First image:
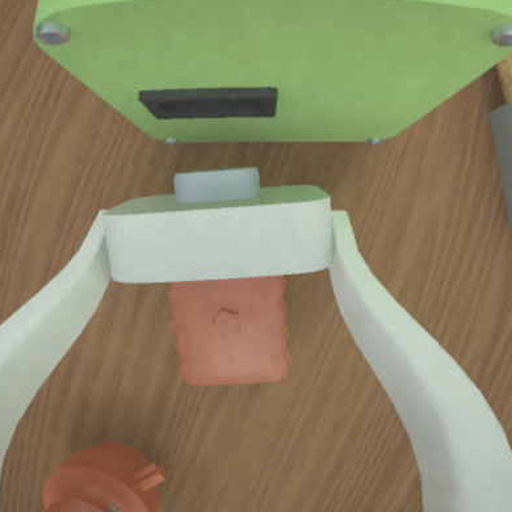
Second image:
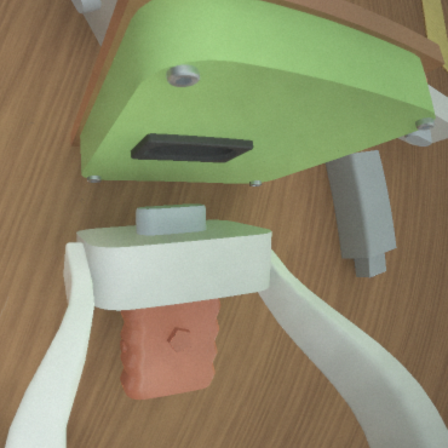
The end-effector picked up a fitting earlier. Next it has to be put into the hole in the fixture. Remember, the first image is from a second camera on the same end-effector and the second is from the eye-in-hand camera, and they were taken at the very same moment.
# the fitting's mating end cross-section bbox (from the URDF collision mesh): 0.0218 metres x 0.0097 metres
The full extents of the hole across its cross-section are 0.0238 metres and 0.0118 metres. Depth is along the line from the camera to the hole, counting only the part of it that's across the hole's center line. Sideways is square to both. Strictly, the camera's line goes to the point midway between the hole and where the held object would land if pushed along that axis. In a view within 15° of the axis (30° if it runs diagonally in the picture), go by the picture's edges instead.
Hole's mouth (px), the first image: (210, 108)
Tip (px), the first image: (215, 170)
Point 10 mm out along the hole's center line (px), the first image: (210, 152)
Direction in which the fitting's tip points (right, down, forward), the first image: [-0.07, -0.99, -0.12]
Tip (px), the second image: (171, 206)
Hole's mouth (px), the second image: (191, 153)
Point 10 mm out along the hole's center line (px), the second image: (194, 191)
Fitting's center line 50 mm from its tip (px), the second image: (169, 363)
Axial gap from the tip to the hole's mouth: 11.7 mm
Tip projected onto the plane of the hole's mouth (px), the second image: (169, 166)
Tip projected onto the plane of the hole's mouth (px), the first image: (216, 125)
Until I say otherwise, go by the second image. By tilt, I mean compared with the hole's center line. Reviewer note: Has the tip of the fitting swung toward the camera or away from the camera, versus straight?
The tip has swung 12° toward the camera.
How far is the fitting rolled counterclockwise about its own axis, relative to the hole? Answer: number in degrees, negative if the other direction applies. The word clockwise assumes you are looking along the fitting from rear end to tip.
-1
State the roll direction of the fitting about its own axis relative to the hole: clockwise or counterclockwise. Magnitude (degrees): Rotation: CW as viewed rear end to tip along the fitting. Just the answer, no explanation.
Clockwise, 1°
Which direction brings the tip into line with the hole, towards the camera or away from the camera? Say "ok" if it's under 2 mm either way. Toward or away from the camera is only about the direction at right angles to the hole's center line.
Towards
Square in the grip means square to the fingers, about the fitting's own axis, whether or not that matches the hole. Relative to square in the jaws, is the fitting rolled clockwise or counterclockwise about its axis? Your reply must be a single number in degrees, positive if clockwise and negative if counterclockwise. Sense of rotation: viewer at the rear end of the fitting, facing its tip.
0
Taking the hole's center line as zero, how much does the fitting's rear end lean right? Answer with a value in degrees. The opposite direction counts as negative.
-1
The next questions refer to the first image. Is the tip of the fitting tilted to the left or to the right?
The tip is tilted to the left.
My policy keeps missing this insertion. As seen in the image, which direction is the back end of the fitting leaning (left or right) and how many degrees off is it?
Right, 5 degrees
